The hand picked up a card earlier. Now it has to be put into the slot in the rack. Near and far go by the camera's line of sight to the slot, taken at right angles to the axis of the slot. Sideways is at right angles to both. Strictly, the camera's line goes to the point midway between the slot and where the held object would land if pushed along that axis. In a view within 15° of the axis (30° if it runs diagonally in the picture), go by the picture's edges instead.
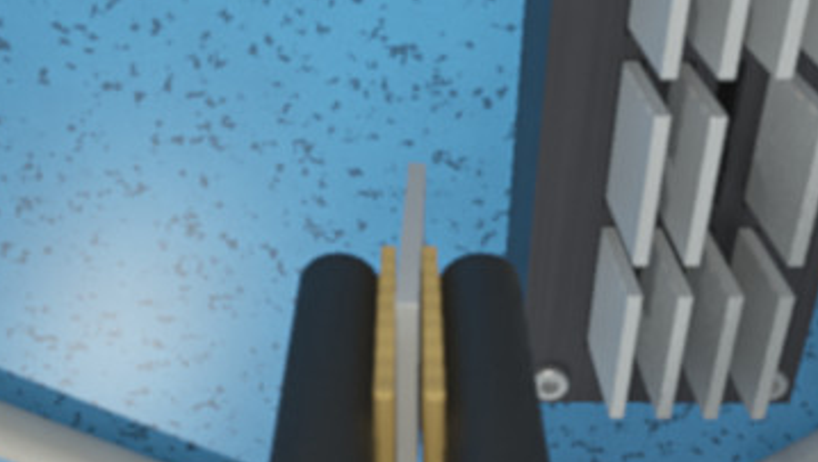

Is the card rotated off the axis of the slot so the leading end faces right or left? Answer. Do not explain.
right
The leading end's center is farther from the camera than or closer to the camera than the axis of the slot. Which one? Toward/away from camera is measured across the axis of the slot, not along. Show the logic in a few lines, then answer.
Leading end at [416, 249], slot at [720, 137]
Gap along the axis ≈ 36.4 mm
Pushed straight in, it lands at [411, 128]
Its miss has a component of 114.0 px closer to the camera
Scale that way ≈ 5.63 px/mm
Offset = 114.0 / 5.63 = 20.2 mm
Final answer: closer
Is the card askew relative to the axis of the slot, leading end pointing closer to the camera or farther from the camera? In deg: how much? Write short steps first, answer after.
If it were straight, the card would be seen about 32° from end-on
It's seen about 29° from end-on
Its tail end leans 32 - 29 = 3° closer to the camera, so its leading end points farther from the camera
Final answer: farther, 3°
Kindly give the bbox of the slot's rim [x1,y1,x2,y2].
[699, 64, 742, 204]
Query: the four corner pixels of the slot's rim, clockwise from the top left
[724, 64], [742, 64], [715, 204], [699, 204]
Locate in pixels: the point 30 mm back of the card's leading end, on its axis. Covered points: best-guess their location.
[407, 397]
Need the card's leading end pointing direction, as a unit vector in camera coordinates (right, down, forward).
[0.05, -0.45, 0.89]
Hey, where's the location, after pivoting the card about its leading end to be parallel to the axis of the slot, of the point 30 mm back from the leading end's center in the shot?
[422, 409]
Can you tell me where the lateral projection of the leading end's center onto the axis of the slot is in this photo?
[803, 259]
